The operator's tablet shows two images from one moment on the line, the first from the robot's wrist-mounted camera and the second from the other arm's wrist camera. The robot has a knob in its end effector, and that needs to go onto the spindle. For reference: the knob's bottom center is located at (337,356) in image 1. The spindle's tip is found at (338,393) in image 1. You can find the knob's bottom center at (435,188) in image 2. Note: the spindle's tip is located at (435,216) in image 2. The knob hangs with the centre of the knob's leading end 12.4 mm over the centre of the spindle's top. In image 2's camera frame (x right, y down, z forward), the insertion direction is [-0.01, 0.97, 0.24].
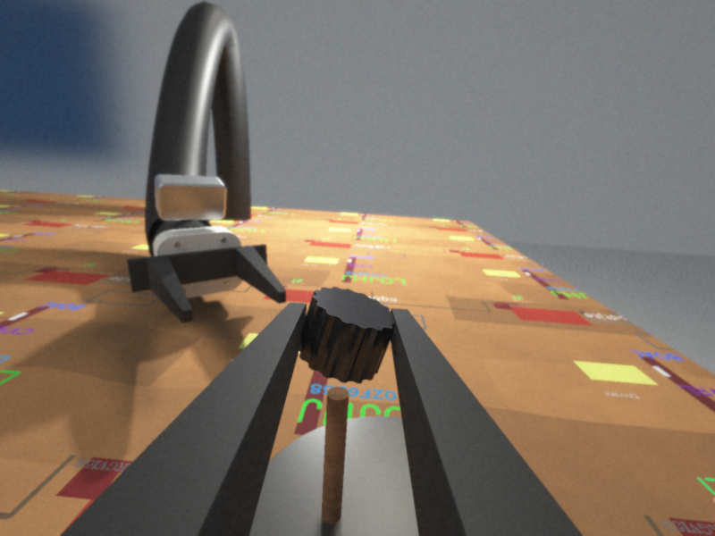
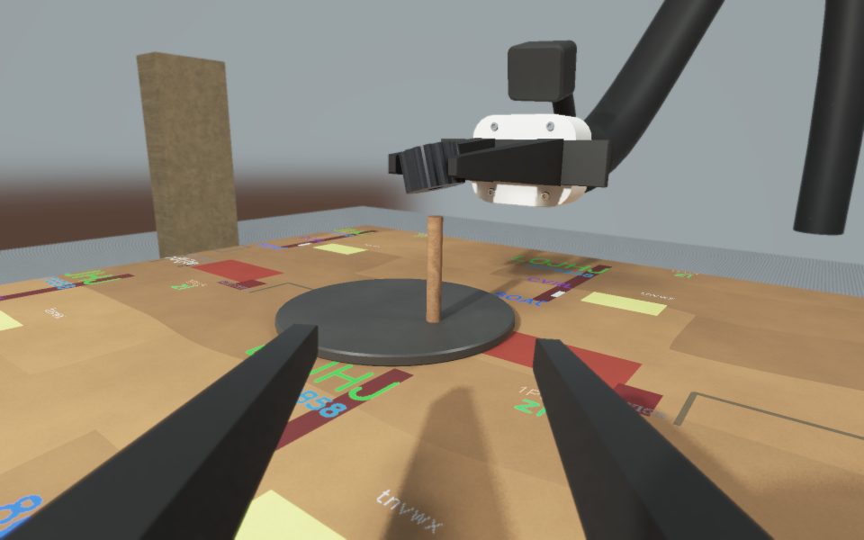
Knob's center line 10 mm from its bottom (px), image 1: (347,327)
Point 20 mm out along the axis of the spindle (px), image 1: (341,334)
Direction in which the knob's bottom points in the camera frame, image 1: [-0.31, 0.91, 0.26]
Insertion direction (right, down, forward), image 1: [-0.06, 0.96, 0.26]
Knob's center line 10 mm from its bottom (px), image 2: (431,165)
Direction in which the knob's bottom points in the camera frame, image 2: [0.19, 0.98, 0.09]
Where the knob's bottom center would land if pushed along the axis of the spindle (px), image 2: (435,216)
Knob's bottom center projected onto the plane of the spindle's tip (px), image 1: (335,391)
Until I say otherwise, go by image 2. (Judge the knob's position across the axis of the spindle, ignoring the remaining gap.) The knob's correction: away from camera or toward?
Away from the camera.
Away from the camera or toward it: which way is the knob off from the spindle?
toward
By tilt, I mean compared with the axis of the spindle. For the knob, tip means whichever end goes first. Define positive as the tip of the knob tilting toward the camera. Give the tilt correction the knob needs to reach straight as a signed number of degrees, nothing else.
-9
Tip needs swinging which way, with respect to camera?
Away from the camera.
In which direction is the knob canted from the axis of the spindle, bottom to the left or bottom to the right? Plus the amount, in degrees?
12° right
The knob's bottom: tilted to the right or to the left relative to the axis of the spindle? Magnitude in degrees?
12° right
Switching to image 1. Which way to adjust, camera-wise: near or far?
Near.
